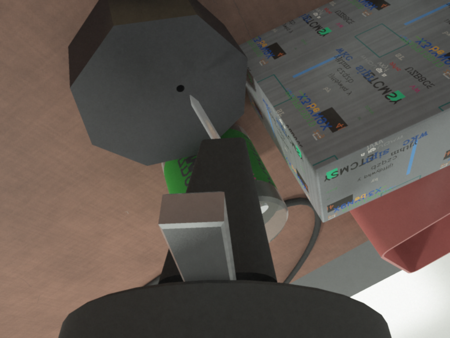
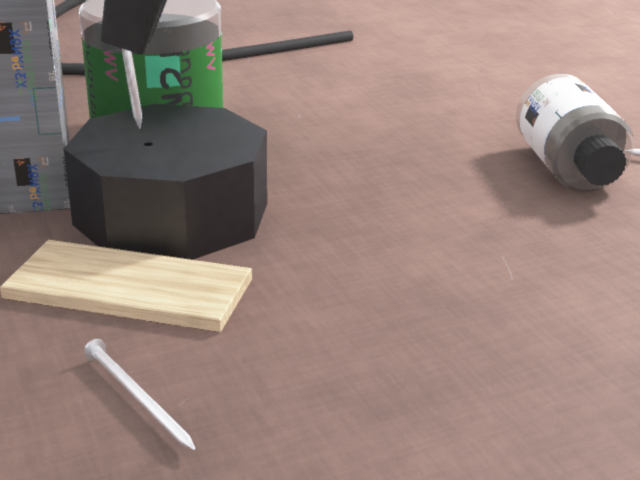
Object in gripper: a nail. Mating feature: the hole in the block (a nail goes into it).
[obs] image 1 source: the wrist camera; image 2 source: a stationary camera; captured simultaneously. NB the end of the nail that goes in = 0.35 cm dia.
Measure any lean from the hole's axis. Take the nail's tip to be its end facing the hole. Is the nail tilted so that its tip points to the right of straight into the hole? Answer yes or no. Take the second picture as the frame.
yes

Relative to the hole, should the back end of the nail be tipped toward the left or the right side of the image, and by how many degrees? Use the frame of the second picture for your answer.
Toward the right side, 5.4 degrees

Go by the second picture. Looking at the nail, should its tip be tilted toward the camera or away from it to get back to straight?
away

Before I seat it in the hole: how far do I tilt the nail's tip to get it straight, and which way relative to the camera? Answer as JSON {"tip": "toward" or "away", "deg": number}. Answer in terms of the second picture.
{"tip": "away", "deg": 11.7}

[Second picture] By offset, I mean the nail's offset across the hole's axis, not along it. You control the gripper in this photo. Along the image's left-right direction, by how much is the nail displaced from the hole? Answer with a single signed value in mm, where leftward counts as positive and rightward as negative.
+3 mm

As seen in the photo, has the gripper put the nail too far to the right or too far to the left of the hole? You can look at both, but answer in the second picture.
It has put it too far to the left.
